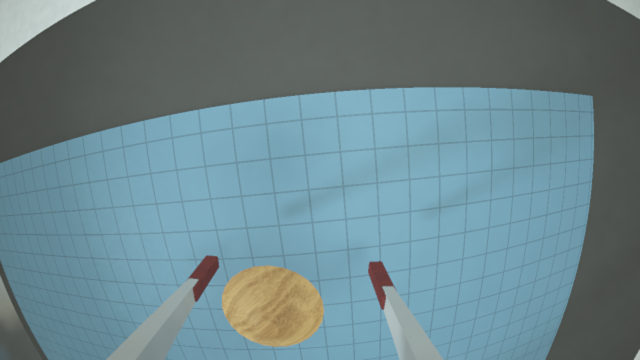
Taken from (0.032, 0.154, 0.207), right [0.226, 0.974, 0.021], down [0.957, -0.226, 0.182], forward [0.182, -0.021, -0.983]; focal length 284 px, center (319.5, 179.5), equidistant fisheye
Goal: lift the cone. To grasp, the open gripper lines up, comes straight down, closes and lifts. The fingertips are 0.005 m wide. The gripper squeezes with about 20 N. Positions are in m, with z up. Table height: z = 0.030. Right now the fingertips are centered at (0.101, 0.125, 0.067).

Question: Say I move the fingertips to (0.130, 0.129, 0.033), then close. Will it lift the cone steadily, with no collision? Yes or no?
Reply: No
